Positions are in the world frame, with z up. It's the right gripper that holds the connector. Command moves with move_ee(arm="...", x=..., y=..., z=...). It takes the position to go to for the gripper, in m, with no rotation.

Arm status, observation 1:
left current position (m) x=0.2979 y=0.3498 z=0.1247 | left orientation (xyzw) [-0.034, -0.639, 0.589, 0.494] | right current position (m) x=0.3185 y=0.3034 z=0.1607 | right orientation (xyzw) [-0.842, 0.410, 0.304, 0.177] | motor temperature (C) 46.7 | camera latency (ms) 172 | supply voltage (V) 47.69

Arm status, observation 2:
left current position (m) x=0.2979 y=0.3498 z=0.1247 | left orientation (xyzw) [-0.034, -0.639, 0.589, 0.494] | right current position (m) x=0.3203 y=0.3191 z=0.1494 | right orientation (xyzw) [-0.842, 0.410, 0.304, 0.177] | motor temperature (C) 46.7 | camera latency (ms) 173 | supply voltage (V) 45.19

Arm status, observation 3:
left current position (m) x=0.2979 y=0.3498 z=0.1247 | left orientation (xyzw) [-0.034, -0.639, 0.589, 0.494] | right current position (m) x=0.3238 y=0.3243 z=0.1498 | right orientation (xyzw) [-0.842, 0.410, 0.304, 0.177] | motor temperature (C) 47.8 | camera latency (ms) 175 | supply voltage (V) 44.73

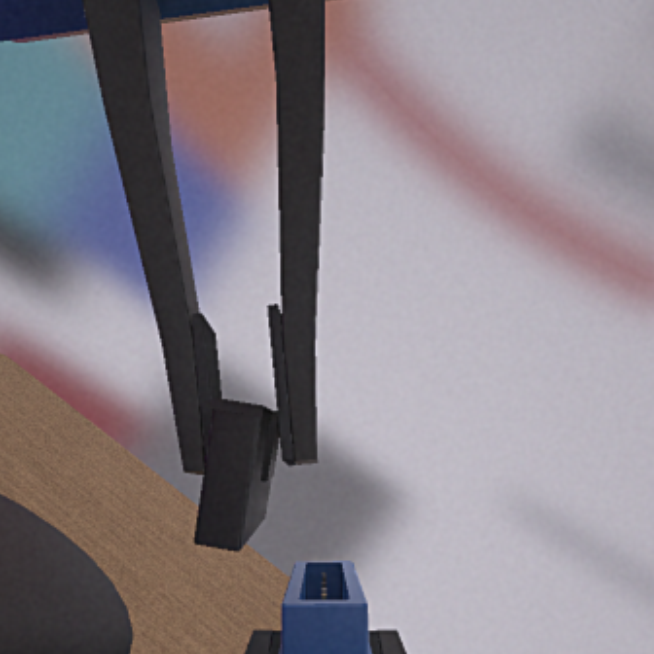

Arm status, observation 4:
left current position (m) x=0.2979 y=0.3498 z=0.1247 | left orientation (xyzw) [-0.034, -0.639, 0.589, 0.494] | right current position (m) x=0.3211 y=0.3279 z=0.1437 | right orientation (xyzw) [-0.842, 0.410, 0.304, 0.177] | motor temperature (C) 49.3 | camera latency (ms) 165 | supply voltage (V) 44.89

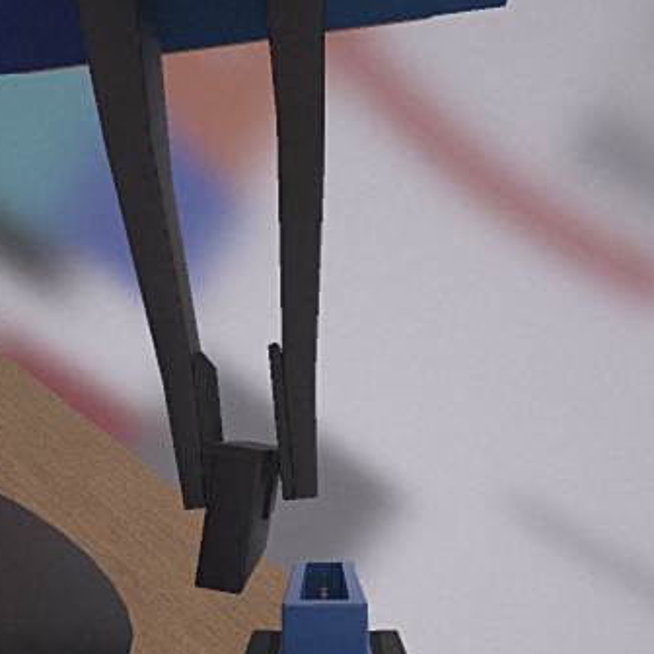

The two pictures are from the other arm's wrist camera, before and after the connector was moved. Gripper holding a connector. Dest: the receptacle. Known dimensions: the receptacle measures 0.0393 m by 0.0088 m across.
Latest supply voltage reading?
44.89 V
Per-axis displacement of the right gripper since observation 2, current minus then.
x=0.0008 y=0.0088 z=-0.0057
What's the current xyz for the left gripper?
x=0.2979 y=0.3498 z=0.1247
